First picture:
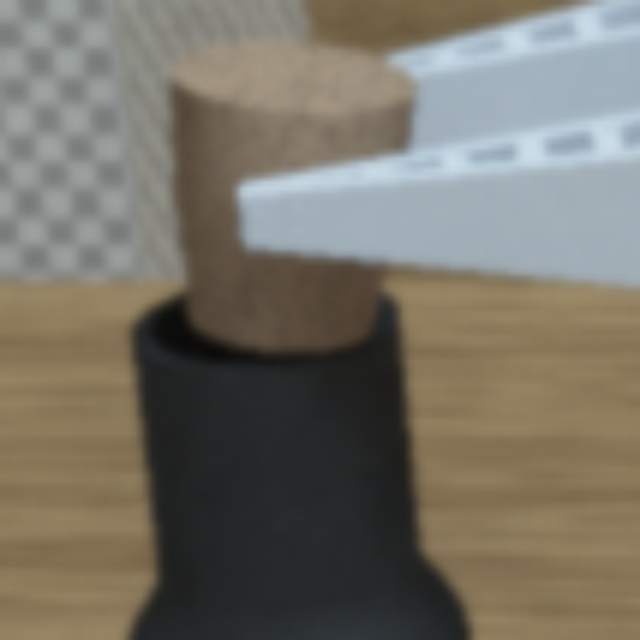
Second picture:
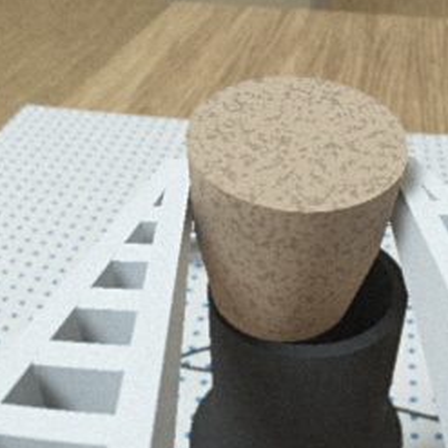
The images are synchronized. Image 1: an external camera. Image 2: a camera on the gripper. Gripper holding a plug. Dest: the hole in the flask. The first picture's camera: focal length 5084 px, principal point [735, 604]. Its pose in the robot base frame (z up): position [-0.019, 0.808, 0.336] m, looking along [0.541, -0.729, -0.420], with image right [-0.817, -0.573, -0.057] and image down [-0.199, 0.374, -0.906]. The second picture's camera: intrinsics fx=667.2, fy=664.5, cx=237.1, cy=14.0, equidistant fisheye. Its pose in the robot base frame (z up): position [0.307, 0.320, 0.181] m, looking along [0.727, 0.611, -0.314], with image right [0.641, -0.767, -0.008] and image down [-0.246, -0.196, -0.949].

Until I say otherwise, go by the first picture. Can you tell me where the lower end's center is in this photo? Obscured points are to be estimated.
[281, 320]
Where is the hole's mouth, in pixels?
[265, 321]
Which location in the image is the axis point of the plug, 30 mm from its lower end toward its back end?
[294, 87]
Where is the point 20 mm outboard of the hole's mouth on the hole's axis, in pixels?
[249, 171]
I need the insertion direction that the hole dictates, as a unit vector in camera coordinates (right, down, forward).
[0.06, 0.91, 0.42]
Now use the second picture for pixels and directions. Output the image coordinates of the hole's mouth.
[308, 284]
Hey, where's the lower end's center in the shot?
[281, 286]
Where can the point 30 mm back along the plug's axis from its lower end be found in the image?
[297, 143]
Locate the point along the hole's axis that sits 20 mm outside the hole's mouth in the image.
[314, 187]
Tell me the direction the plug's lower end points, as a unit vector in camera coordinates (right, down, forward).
[-0.03, 0.89, 0.45]
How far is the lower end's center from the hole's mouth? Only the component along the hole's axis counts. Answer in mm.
1.8 mm
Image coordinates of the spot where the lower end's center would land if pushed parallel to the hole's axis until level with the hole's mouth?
[281, 294]
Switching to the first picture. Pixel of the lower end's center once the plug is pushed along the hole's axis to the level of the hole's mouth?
[283, 334]
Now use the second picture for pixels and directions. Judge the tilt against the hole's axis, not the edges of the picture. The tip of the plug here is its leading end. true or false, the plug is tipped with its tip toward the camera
false
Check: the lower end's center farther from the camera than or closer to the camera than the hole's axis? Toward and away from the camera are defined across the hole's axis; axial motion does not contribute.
closer
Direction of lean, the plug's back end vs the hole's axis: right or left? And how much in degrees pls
right, 3°
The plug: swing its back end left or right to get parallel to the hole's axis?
left
